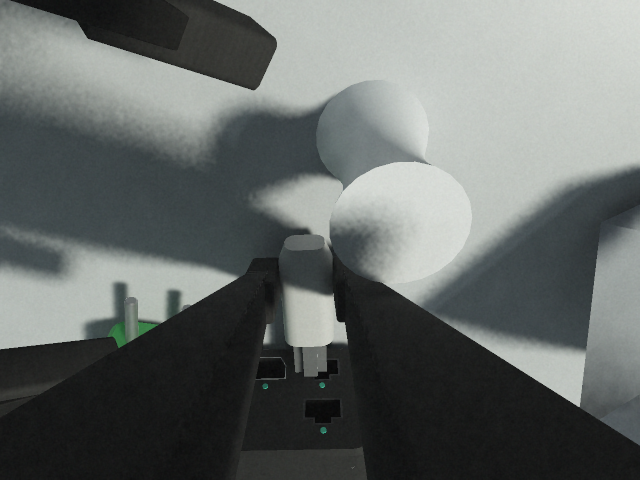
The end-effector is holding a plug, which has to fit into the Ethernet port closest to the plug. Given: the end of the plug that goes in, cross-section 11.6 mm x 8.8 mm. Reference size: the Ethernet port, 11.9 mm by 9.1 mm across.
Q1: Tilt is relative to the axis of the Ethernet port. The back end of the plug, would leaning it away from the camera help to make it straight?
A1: No
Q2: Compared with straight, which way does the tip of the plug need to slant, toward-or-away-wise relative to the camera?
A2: Away from the camera
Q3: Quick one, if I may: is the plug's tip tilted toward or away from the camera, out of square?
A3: Toward
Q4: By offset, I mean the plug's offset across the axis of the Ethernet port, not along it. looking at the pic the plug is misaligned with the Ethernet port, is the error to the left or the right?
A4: to the left
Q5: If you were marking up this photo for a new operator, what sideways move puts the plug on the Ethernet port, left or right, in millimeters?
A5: Right, 3.9 mm
